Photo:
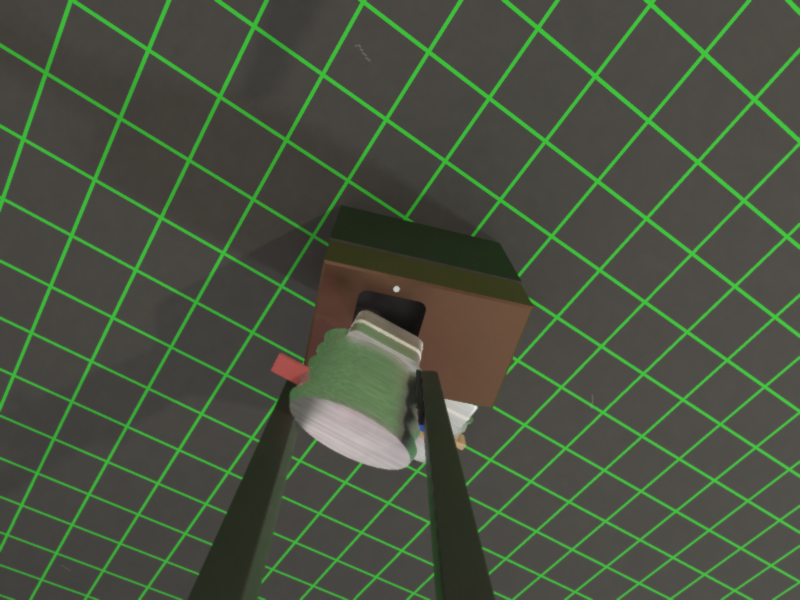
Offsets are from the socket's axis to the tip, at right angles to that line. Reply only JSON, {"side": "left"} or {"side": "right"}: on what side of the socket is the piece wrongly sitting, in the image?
{"side": "left"}
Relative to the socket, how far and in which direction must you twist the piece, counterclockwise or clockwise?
Twist it 14° counterclockwise.
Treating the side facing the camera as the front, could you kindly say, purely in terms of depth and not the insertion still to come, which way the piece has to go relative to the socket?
Toward the front
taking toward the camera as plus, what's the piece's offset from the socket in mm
-2 mm
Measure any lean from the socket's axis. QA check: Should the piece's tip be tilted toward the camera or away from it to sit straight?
The tip should be tilted 2° toward the camera.
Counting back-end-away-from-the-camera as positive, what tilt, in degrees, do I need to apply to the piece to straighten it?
2 degrees
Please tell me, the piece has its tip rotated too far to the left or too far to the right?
Too far to the right.
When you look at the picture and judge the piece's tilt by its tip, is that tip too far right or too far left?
The tip is too far right.
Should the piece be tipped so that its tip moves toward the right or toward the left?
Its tip should move toward the left.
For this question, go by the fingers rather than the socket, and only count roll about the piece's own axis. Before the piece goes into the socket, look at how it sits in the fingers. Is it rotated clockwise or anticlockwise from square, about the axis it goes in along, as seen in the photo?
It's rotated clockwise from square.
